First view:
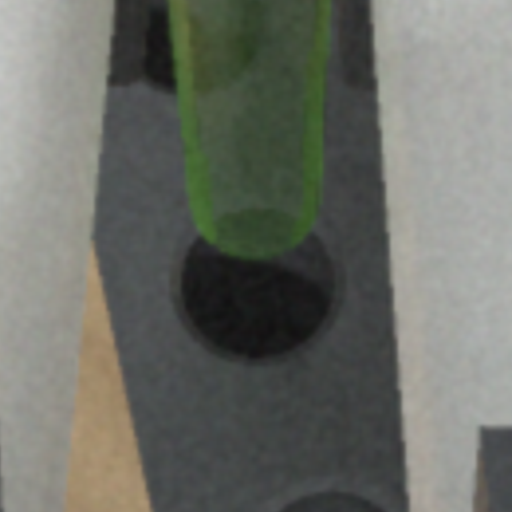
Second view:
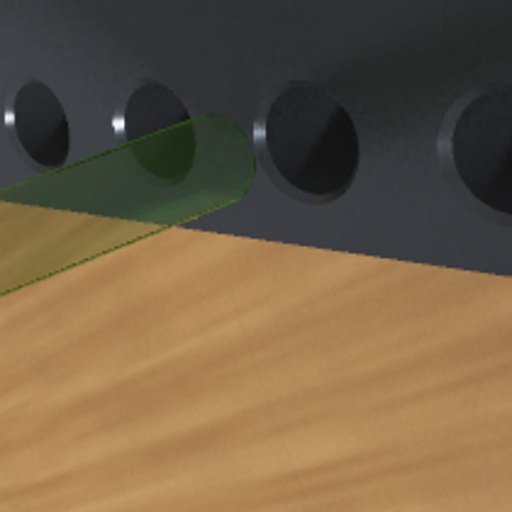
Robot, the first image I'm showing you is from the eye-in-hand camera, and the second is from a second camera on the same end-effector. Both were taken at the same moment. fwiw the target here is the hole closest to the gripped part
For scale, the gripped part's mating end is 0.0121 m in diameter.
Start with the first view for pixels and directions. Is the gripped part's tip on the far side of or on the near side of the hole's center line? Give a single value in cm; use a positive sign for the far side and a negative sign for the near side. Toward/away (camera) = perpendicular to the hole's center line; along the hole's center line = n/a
0.43

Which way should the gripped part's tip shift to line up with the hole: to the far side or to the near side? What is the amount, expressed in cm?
Near side, 0.43 cm

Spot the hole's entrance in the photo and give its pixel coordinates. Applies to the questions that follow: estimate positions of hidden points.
[257, 277]

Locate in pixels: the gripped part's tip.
[254, 198]

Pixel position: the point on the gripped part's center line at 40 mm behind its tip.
[249, 15]

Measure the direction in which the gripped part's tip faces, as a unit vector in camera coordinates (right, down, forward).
[0.02, 0.50, 0.87]

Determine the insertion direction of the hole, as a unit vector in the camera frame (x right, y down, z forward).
[0.02, 0.50, 0.87]

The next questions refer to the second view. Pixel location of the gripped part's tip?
[222, 156]

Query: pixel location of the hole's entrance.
[304, 143]

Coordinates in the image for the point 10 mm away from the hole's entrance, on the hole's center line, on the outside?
[248, 165]

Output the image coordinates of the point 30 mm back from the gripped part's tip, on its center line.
[41, 227]

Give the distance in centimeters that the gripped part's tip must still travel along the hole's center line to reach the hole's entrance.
1.00 cm

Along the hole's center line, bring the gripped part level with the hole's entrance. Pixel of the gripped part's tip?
[278, 135]

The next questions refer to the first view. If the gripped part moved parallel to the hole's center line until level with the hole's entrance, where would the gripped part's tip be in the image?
[255, 234]
